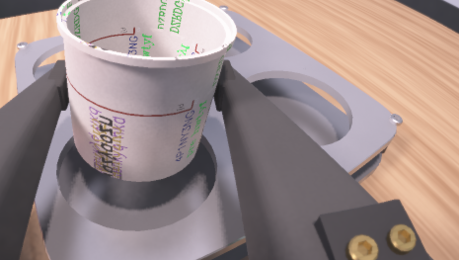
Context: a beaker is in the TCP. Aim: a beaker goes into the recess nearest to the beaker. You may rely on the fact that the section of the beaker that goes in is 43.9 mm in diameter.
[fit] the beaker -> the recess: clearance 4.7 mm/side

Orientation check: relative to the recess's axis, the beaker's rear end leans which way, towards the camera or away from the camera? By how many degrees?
Towards, 1.4°
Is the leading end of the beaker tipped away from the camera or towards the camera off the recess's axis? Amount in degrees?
Away, 1.4°
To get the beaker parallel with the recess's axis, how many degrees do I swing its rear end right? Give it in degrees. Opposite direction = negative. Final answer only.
-6.1
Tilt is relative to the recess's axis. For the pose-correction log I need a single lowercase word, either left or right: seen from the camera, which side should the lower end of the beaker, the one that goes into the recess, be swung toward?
right
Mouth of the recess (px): [136, 161]
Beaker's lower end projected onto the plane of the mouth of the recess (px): [136, 138]
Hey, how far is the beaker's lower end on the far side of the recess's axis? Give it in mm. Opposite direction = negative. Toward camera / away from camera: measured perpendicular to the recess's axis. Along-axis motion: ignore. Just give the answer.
11.1
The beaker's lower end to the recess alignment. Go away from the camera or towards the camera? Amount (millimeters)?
Towards, 11.1 mm
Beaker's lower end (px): [136, 132]
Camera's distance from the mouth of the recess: 10.7 cm
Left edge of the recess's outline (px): [57, 164]
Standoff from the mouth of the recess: 3.1 mm
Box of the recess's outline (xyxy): [56, 111, 216, 231]
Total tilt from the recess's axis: 6.3°
